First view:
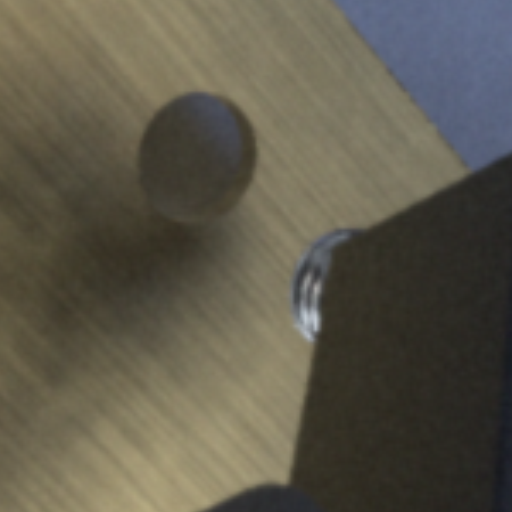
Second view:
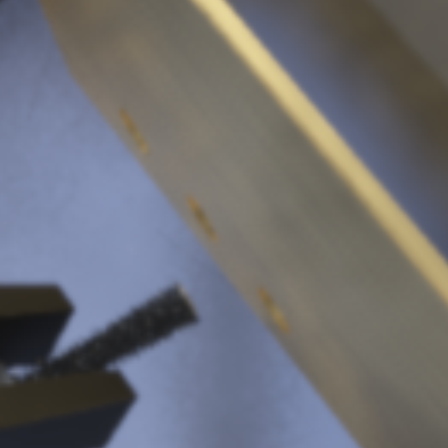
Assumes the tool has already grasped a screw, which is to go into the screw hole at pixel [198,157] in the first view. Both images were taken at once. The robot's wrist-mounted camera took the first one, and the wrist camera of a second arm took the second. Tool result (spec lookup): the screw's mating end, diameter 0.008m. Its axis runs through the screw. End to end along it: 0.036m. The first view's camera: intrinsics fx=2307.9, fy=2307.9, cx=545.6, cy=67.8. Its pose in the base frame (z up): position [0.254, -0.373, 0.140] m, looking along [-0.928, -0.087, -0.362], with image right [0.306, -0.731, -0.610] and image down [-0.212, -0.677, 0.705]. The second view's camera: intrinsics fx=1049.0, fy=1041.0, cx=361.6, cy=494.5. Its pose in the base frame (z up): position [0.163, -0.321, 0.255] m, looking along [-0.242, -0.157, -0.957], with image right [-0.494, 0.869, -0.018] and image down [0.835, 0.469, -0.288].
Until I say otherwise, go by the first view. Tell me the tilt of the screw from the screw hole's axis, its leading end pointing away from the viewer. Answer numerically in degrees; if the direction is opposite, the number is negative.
-2
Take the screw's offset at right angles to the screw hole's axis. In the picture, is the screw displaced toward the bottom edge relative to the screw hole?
Yes
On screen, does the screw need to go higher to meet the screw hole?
Yes
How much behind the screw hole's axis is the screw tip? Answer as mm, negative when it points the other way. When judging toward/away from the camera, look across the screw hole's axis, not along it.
6.8
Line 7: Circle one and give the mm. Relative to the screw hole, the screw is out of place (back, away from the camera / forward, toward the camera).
Back, away from the camera, 6.8 mm
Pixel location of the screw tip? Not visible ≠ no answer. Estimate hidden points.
[337, 286]
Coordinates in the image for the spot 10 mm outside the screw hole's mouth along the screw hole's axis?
[271, 176]
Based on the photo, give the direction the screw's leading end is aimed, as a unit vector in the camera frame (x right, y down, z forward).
[-0.59, -0.13, 0.79]
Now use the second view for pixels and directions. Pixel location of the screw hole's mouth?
[273, 310]
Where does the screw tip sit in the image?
[188, 301]
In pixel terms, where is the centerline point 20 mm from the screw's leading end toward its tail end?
[78, 364]
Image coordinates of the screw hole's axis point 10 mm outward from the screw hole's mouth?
[221, 344]
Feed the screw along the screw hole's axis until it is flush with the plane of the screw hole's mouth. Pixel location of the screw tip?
[242, 267]
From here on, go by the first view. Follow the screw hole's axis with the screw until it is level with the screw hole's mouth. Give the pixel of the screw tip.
[260, 261]
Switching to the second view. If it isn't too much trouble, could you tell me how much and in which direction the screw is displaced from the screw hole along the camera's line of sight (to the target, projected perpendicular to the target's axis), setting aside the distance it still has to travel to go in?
2.5 mm away from the camera
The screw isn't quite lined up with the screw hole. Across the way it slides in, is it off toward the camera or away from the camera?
away
